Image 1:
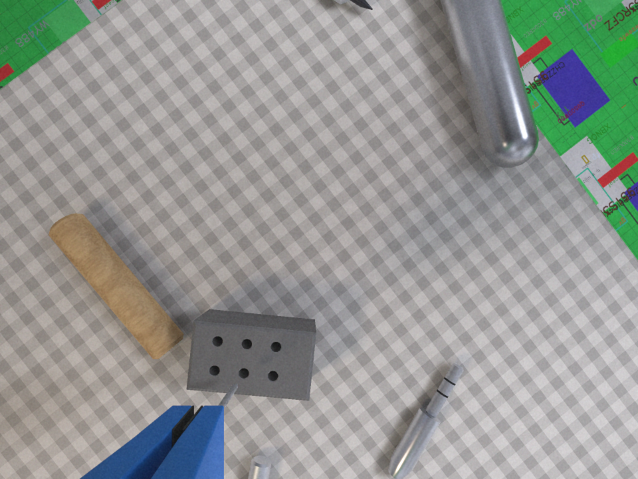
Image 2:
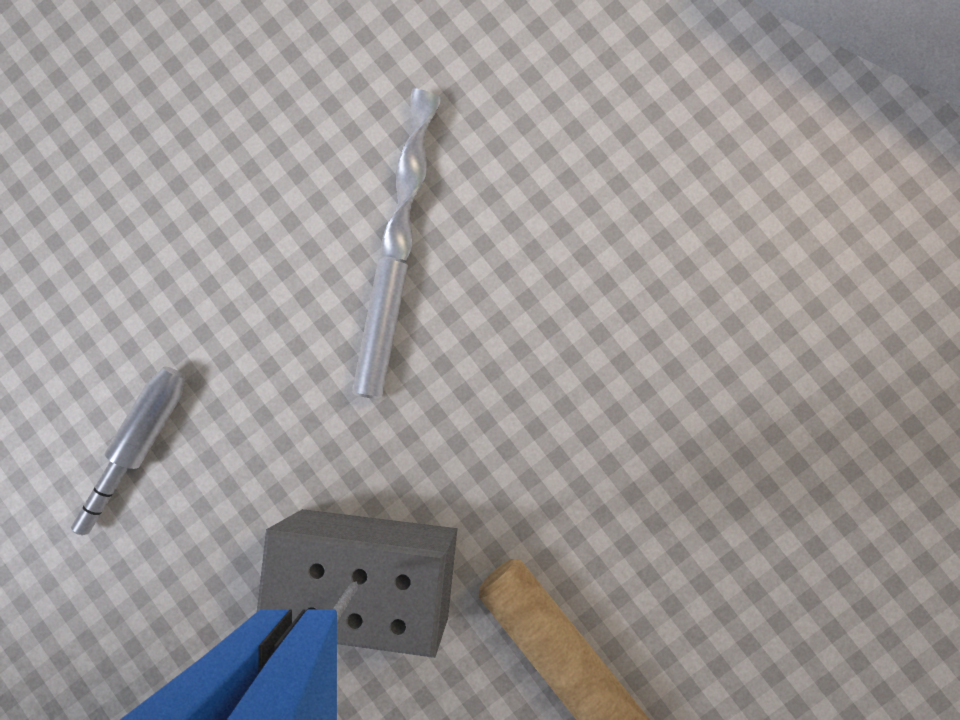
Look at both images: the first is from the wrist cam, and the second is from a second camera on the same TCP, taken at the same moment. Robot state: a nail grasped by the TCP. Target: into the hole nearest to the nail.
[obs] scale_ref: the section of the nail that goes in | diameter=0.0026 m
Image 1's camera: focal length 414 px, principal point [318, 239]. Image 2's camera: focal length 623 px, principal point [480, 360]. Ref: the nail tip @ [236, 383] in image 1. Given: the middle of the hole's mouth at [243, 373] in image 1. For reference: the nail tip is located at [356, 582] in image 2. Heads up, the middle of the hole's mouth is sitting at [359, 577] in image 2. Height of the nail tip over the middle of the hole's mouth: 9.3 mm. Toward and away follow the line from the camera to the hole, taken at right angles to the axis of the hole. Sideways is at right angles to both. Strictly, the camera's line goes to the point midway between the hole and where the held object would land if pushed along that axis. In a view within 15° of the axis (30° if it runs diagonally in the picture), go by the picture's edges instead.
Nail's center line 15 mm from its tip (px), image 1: [228, 396]
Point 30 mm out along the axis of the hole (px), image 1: [231, 398]
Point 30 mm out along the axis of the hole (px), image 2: [328, 613]
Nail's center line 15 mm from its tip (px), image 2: [343, 601]
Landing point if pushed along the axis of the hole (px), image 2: [364, 572]
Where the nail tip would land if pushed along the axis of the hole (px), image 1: [240, 376]

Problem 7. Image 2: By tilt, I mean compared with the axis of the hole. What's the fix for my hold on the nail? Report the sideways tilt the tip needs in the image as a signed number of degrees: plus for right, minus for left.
3°

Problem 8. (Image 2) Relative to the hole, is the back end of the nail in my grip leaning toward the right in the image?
Yes

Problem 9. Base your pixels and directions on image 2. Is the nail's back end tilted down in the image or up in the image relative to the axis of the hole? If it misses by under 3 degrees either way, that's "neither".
neither

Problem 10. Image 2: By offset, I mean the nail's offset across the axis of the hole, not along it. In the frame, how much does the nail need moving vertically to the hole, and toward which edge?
1.4 mm, toward the bottom edge

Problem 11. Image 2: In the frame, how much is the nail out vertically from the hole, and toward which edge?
1.4 mm, toward the top edge

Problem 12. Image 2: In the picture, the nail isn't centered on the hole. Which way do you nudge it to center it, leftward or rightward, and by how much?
Leftward, 1.6 mm

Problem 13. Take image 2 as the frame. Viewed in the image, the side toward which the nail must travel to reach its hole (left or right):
Left
